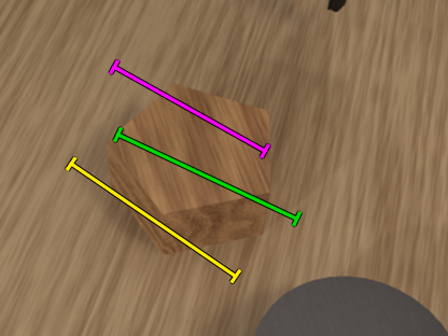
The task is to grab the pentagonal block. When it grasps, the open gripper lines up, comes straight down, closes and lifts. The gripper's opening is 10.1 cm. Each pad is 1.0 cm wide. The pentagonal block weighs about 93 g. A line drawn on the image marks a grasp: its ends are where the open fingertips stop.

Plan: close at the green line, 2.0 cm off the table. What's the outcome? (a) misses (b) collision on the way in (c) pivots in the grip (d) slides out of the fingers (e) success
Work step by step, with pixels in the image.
Open fingertips: (117, 134) and (296, 218)
Way in: clear.
The fingers overlap it by 1.4 cm from their tips.
Width at the pads: 7.9 cm
Once gripped, the pads press on it head-on.
Weight: about 93 g
Center of mass: (195, 168), 0.5 cm horizontally from the middle of where it's gripped
The pads can hold that.
Answer: e
